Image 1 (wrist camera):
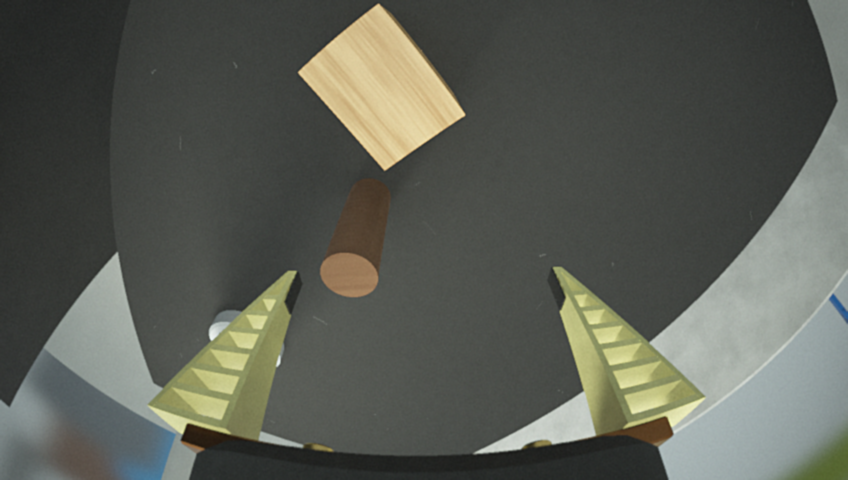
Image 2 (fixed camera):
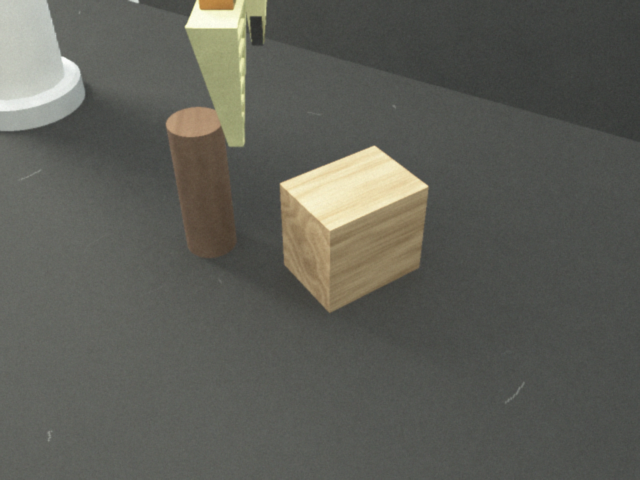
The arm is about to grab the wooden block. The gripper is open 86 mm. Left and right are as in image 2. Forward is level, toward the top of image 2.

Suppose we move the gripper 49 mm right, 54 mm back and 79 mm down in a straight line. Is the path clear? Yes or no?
No
